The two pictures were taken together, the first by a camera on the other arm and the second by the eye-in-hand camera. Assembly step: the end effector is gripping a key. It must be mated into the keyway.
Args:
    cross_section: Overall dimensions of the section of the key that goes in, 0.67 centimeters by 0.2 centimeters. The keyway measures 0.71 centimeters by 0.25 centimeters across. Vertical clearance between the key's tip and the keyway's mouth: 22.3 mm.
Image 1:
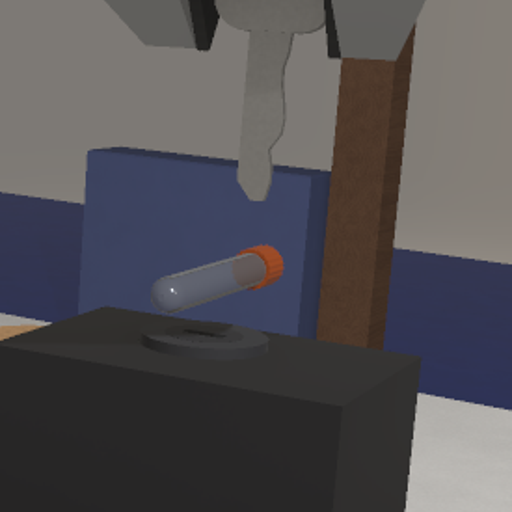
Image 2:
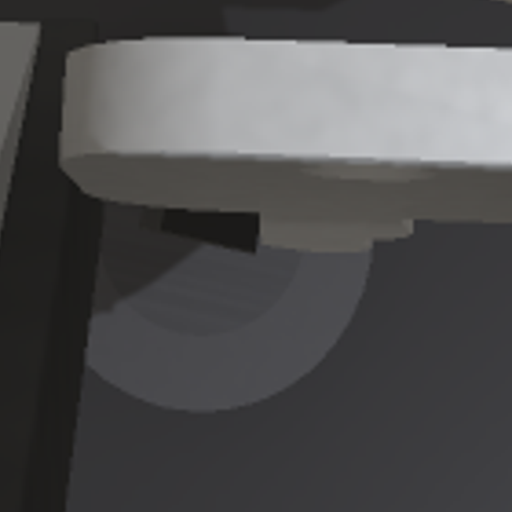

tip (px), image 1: (257, 200)
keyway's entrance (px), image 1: (204, 333)
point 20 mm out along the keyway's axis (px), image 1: (213, 210)
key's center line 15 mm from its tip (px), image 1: (266, 103)
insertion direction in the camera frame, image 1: [-0.06, 0.97, 0.22]
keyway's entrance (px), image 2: (200, 220)
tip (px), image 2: (330, 229)
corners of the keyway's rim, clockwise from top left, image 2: (147, 185), (263, 211), (255, 255), (138, 228)
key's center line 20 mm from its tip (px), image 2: (344, 188)
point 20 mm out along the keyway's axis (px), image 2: (188, 216)
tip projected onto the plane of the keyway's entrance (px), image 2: (318, 231)
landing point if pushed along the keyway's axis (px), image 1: (246, 339)
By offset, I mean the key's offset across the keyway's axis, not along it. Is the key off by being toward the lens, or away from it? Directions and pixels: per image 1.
Toward the lens, 2 mm.
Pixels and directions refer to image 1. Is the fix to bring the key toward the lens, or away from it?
Away from the lens, 2 mm.
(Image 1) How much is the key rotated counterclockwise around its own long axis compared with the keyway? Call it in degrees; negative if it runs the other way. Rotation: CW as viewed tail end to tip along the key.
+10
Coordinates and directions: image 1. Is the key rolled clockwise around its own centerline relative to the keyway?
no
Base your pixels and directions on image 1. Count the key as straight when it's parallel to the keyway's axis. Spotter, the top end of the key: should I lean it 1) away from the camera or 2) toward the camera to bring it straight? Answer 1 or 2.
2
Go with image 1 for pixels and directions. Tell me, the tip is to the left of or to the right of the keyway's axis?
right
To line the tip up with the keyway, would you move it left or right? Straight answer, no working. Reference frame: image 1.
left
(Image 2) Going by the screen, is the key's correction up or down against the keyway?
The correction is up on the screen.
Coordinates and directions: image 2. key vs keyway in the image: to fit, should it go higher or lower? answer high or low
high
